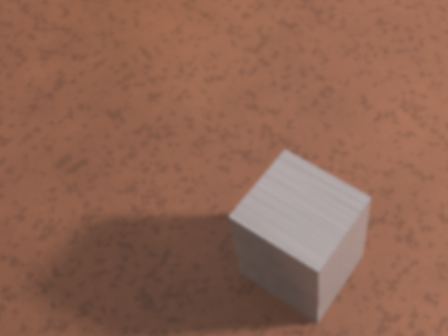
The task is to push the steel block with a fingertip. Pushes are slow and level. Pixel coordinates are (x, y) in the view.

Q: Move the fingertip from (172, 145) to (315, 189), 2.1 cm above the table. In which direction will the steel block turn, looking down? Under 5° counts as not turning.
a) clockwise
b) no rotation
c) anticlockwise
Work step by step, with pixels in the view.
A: In the view, it goes mostly right.
The center of mass is at (301, 237).
The push's line passes above the center of mass.
Pushing right, above the center of mass, turns it clockwise.
Answer: a
